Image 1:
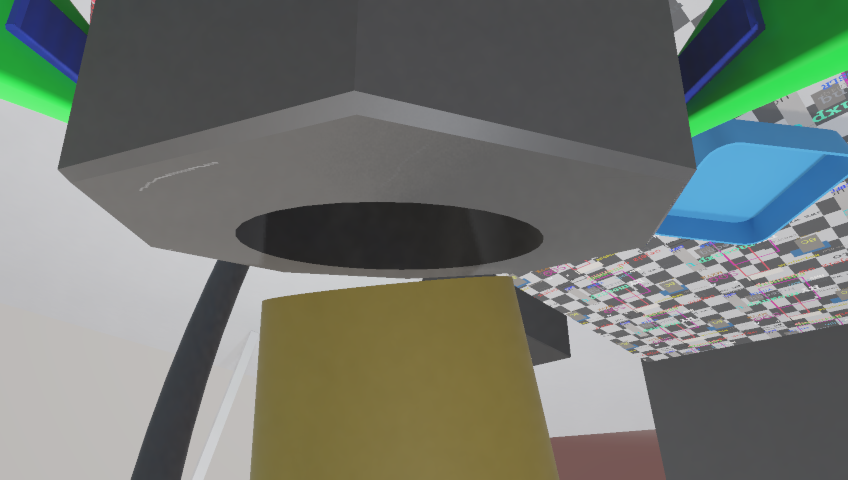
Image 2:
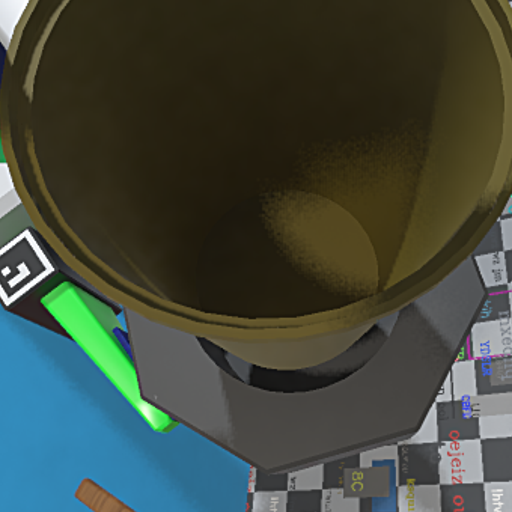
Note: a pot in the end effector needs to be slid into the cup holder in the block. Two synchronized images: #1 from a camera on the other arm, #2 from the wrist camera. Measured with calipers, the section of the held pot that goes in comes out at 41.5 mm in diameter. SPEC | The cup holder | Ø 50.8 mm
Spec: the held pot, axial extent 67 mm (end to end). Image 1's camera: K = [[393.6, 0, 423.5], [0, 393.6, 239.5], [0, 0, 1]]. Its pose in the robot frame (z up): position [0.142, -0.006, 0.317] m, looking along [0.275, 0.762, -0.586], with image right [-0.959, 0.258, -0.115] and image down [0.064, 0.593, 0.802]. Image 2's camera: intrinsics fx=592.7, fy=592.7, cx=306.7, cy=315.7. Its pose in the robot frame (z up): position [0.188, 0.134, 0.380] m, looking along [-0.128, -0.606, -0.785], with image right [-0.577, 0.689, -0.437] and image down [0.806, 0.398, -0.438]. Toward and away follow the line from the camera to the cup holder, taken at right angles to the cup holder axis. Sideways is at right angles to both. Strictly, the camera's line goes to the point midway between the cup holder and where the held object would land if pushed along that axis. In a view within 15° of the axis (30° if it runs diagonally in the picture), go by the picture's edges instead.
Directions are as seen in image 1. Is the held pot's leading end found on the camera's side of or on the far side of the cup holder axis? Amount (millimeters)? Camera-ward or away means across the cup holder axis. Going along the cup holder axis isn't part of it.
Far side, 0.6 mm
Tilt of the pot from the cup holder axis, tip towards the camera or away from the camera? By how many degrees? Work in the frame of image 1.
Towards, 4°
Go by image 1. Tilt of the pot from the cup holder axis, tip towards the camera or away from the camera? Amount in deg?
Towards, 4°
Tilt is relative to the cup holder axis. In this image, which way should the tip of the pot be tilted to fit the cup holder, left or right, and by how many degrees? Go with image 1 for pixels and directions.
Right, 6 degrees
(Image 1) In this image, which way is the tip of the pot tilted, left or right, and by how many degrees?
Left, 6 degrees
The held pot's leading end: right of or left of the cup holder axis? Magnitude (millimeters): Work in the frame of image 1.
Left, 0.3 mm
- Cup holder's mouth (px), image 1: x=393, y=247
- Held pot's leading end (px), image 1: x=391, y=290
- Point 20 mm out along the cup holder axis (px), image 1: x=391, y=366
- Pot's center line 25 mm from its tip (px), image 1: x=404, y=443
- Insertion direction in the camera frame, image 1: [0.00, -0.97, 0.23]
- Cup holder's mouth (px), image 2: x=291, y=282
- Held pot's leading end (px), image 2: x=287, y=275
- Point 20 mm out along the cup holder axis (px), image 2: x=277, y=252
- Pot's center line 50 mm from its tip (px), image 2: x=275, y=160
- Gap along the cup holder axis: 7.4 mm
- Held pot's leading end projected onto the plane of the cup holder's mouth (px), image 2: x=292, y=285
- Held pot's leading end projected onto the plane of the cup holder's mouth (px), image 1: x=391, y=248
